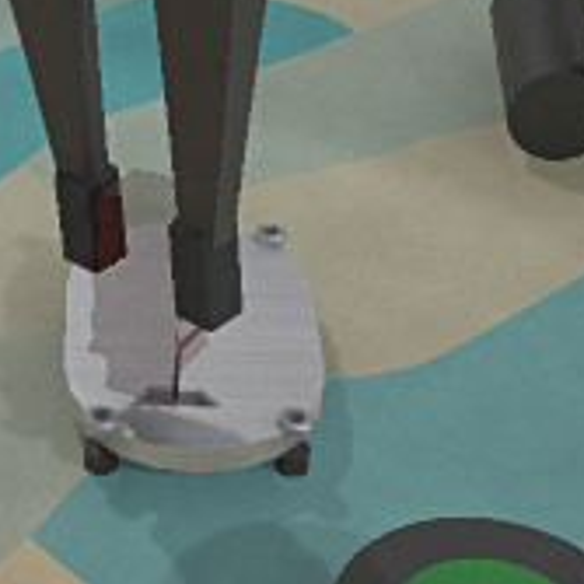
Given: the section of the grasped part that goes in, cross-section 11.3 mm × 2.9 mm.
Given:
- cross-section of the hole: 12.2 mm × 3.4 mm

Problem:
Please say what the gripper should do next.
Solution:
Swing the grasped part's tail end 3 degrees to the left and 10 degrees toward the viewer, pivoting on its tip. Twist it 26 degrees anticlockwise, as seen from its tail end. Shift the grasped part 4.1 mm to the right and 2.9 mm away from the viewer. Then slide it straight in.
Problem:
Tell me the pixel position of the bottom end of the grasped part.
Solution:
(144, 394)
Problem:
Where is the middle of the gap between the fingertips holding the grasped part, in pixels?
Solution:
(151, 285)
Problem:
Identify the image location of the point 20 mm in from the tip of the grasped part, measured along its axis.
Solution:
(154, 269)
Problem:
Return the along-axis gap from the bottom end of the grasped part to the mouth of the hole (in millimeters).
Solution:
2.5 mm
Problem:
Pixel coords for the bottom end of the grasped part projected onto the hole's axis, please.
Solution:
(173, 383)
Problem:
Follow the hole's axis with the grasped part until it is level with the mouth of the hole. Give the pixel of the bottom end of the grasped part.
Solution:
(144, 408)
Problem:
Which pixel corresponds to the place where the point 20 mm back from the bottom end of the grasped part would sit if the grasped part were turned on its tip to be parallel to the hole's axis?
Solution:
(147, 280)
